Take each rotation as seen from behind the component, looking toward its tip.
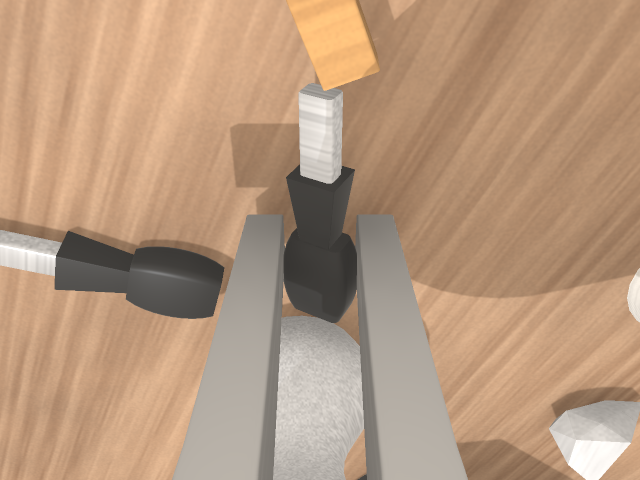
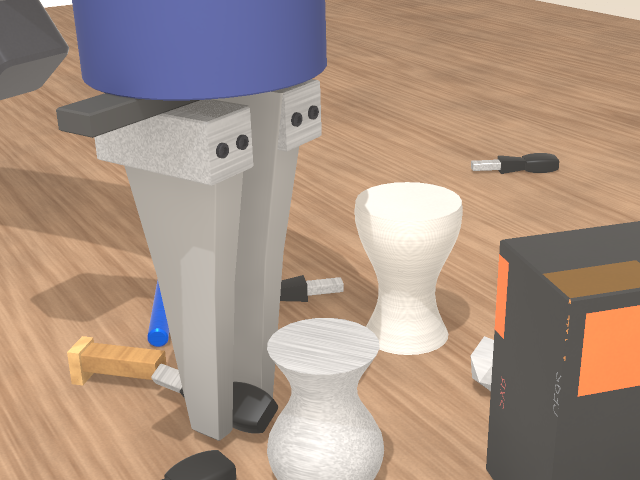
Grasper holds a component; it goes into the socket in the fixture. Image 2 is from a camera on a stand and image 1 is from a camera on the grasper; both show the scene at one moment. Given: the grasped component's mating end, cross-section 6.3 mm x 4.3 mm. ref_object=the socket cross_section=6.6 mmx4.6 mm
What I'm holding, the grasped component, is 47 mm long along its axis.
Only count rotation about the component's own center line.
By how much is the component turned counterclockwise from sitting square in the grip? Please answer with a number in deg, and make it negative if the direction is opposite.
28.7
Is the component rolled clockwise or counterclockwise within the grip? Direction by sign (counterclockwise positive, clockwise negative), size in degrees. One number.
28.7
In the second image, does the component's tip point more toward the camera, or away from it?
Away
